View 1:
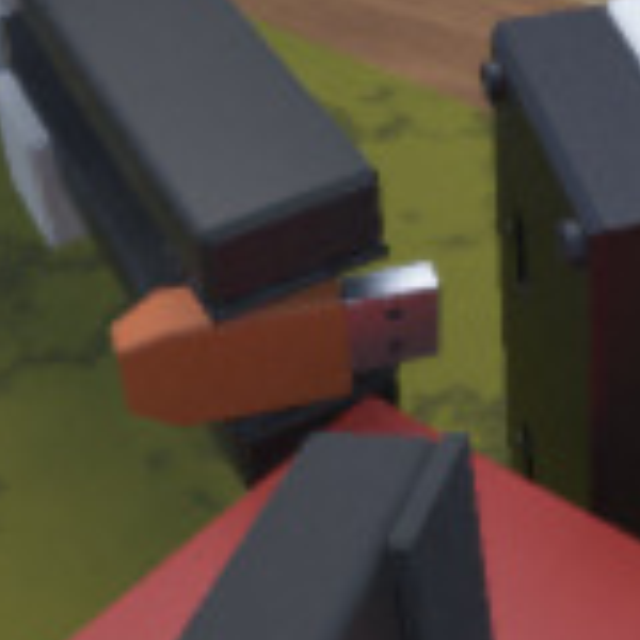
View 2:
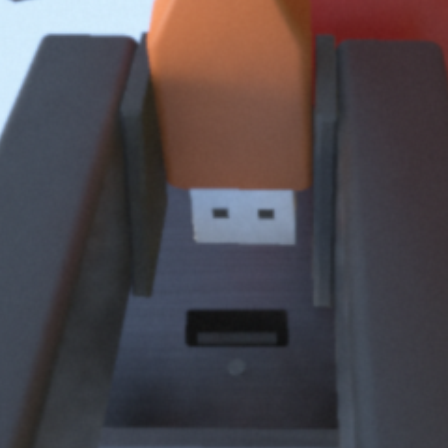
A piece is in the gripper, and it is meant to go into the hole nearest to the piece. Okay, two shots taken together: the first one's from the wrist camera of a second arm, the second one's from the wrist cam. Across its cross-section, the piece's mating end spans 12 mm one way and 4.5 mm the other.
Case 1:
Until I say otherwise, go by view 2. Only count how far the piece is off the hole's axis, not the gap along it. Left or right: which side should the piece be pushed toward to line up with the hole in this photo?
left
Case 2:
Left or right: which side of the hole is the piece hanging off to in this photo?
right
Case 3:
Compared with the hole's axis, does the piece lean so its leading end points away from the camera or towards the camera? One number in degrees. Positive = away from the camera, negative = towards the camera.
-1
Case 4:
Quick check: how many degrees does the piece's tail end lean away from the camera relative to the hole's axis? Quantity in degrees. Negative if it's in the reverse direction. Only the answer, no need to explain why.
+1
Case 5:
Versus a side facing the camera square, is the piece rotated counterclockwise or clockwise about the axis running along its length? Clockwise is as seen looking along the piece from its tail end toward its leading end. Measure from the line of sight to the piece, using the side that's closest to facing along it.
clockwise
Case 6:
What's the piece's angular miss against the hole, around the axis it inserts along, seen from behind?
3 degrees clockwise
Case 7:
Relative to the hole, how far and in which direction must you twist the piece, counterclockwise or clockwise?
Twist it 3° counterclockwise.
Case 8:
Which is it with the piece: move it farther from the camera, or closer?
Move it closer to the camera, 5.4 mm.
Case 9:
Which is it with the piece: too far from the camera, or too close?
Too far from the camera, 5.4 mm.
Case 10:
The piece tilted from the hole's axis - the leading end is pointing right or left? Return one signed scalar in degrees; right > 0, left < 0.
+1
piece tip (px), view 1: [436, 309]
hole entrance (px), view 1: [521, 254]
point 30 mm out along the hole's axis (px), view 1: [289, 299]
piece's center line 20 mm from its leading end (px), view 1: [278, 339]
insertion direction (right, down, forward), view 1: [0.94, -0.19, 0.28]
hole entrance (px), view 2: [236, 327]
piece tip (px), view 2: [246, 229]
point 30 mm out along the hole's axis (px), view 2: [227, 170]
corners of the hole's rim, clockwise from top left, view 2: [185, 309], [287, 308], [289, 347], [184, 347]
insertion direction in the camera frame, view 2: [0.08, 0.77, 0.63]
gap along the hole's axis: 12.5 mm
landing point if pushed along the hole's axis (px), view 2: [249, 289]
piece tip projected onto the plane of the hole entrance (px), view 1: [532, 290]
